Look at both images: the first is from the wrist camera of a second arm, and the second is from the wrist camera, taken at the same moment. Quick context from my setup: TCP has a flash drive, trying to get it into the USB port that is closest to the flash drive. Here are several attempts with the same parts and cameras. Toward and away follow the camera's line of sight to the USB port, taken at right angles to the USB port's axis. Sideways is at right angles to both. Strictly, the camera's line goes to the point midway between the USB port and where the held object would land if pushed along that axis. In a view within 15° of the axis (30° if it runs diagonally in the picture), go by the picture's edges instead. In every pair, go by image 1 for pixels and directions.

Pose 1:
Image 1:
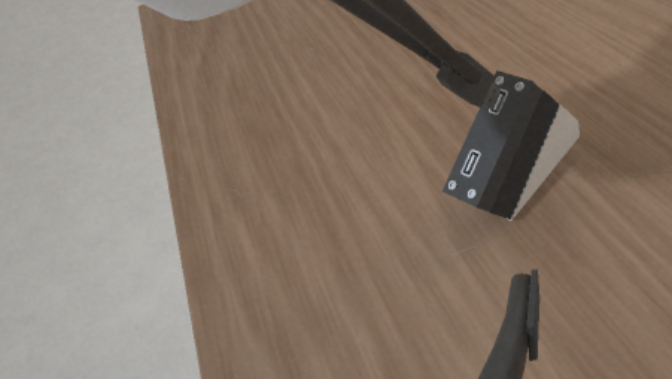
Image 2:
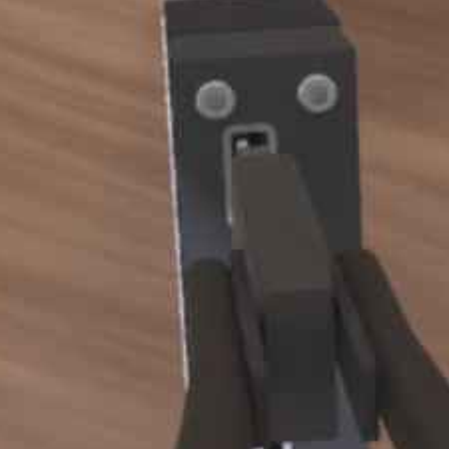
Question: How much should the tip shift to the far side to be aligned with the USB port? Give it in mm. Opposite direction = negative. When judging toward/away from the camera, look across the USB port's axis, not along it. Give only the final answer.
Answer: 0.0

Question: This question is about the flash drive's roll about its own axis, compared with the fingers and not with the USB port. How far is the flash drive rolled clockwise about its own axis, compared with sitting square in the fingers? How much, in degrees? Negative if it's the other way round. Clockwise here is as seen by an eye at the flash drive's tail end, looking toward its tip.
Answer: 0.0

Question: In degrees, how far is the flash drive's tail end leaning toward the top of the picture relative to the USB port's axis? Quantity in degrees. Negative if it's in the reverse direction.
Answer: 0.0

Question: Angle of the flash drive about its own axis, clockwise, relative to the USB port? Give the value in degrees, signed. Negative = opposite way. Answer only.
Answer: 0.0
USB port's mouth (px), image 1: (498, 101)
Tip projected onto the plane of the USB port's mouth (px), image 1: (498, 101)

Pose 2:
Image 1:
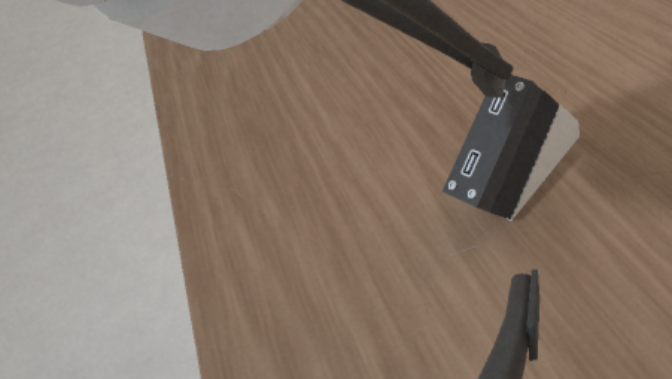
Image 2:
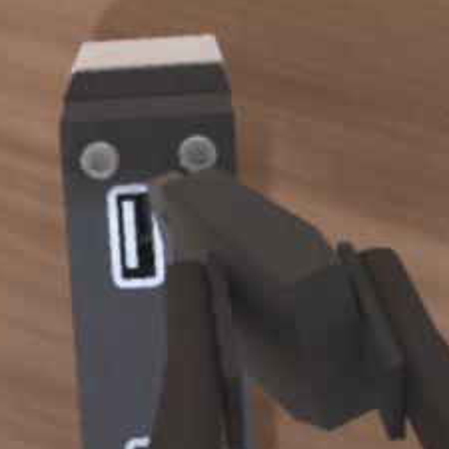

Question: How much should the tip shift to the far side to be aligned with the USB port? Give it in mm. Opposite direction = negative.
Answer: +3.4

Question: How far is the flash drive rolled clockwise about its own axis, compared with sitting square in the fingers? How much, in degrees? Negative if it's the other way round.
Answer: -12.1

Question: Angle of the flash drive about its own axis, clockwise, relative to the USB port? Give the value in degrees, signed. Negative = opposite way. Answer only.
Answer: -12.2
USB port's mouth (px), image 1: (498, 101)
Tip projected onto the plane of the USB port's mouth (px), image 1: (510, 94)

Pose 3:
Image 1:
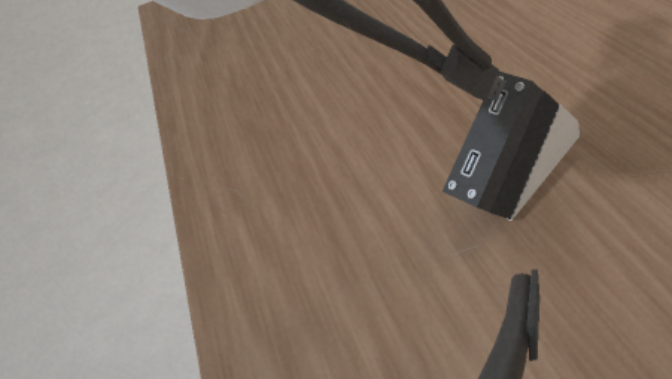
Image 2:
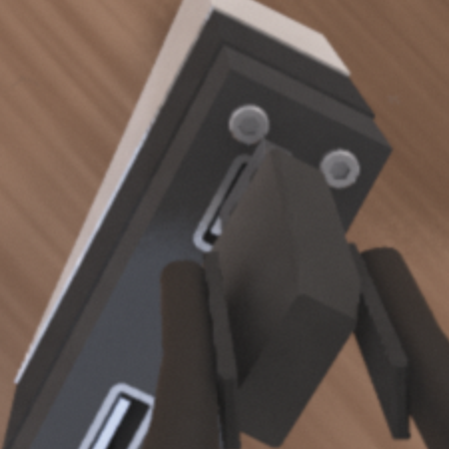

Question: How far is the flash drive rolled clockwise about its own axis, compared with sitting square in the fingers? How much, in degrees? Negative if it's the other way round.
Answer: +31.8

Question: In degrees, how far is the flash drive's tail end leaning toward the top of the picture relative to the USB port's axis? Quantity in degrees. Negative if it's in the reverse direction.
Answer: -3.1

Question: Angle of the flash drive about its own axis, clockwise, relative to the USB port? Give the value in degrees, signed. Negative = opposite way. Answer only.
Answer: +1.3
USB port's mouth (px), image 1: (498, 101)
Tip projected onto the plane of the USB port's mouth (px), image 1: (501, 92)

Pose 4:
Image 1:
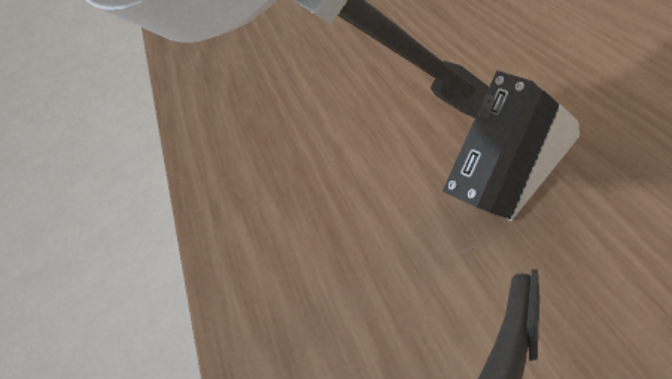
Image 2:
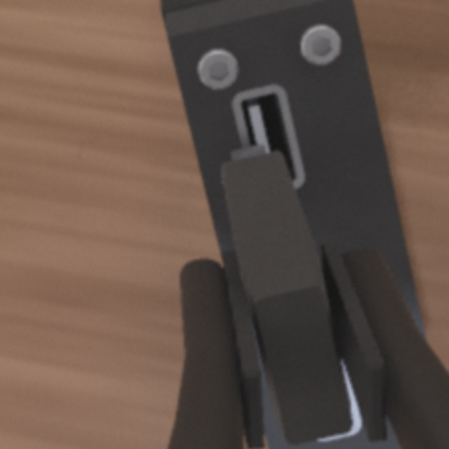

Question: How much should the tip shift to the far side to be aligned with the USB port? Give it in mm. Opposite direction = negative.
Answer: -1.7

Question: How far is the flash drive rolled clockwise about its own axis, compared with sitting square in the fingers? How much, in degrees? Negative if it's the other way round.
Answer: -9.6

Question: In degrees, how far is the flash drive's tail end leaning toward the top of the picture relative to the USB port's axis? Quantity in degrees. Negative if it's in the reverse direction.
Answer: 0.0

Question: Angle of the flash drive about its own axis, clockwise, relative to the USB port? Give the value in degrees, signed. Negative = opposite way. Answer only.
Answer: +0.3
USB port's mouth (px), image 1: (498, 101)
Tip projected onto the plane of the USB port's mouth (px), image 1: (489, 109)

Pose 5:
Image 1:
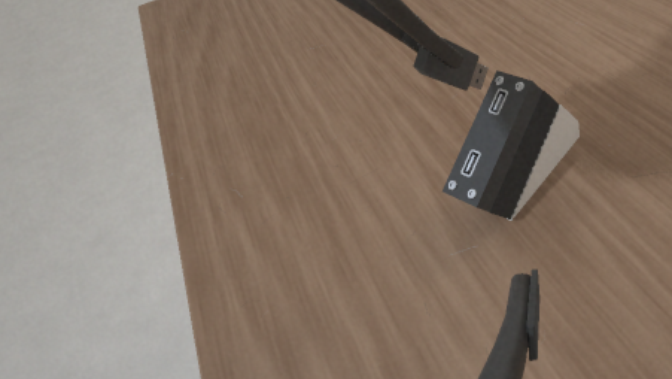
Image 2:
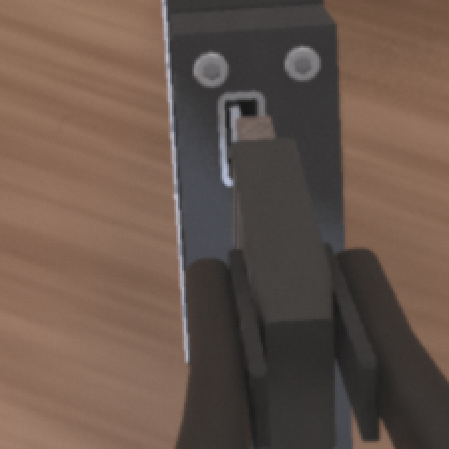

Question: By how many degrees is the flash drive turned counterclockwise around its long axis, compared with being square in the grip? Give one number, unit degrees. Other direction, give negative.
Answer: 0.0

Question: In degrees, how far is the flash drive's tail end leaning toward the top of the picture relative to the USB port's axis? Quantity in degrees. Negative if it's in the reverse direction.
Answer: -8.7

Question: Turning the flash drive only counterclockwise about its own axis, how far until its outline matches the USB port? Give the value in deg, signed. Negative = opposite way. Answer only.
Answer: 0.0
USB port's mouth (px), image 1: (498, 101)
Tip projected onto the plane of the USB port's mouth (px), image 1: (501, 93)
